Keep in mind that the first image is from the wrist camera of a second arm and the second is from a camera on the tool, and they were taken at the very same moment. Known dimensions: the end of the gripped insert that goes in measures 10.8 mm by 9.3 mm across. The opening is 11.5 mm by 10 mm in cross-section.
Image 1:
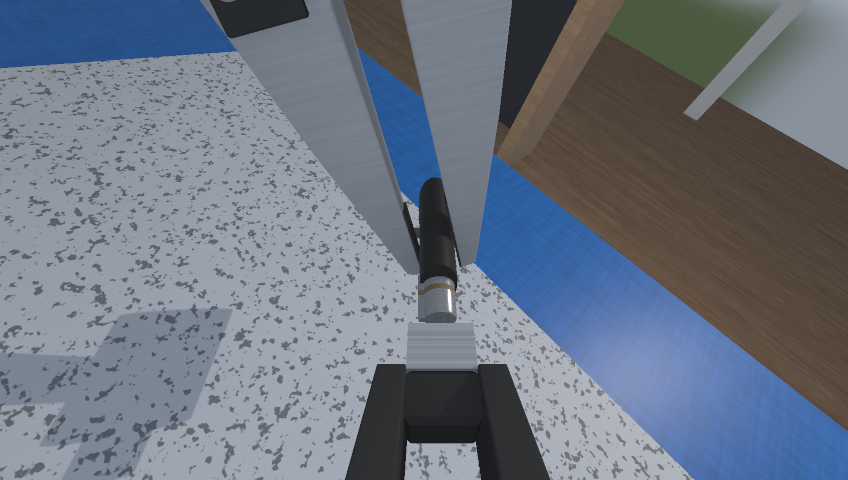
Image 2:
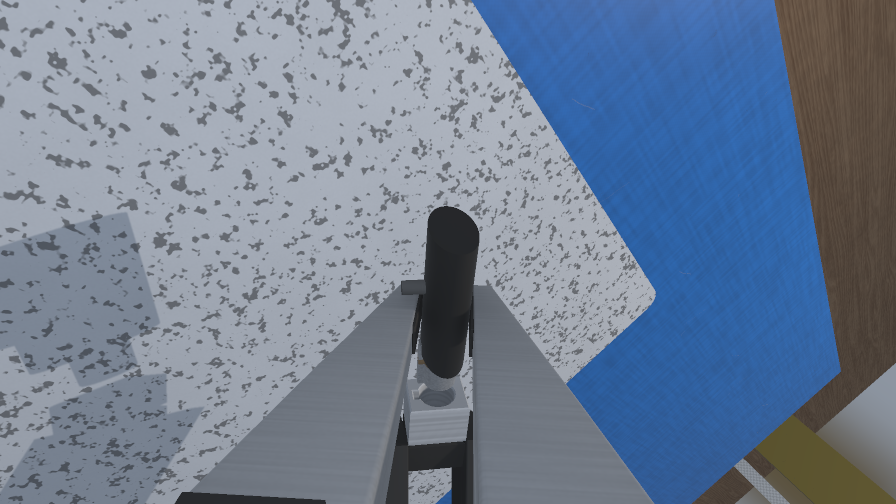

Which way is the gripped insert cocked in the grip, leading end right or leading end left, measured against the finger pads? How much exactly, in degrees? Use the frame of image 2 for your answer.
3° left
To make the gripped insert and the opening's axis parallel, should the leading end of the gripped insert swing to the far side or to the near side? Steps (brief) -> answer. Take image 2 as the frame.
If it were straight, the gripped insert would be seen about 49° from end-on
It's seen about 42° from end-on
Its back end leans 49 - 42 = 7° to the near side, so its leading end points to the far side
=> near side
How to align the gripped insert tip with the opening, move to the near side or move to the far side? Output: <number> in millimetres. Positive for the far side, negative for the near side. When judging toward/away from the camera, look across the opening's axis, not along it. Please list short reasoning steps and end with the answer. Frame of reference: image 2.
Image 2: leading end at [438, 378], opening at [436, 393]
Image 1: leading end at [440, 319], opening at [440, 336]
Let g be the gap along the axis, d the offset away from image 2's camera, and s the offset to the right in image 2
s ≈ 0.2 mm
In image 2 it looks 3.9 mm out along the axis: 0.74 g + 0.67 d = 3.9
In image 1 it looks 4.4 mm out along the axis: 0.85 g - 0.51 d + 0.1 s = 4.4
Solving: g = 5.2 mm, d = 0.1 mm
=> -0.1
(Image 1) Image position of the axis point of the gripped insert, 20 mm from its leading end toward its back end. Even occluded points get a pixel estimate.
[437, 261]
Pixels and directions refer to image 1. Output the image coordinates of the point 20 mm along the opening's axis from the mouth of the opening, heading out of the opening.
[438, 278]
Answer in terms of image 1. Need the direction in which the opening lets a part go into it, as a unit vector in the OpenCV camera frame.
[0.00, 0.67, -0.74]
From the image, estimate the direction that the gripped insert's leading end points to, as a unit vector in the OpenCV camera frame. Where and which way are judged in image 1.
[0.02, 0.75, -0.66]
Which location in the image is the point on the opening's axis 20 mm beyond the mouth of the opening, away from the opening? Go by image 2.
[442, 335]
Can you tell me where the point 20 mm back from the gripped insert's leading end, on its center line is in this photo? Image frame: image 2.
[444, 324]
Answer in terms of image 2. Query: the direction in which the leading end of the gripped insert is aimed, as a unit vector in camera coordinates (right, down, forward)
[-0.08, 0.83, 0.55]
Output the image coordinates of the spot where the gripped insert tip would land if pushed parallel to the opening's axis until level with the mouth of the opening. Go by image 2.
[437, 392]
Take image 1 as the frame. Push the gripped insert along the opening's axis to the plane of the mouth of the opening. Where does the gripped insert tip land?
[440, 336]
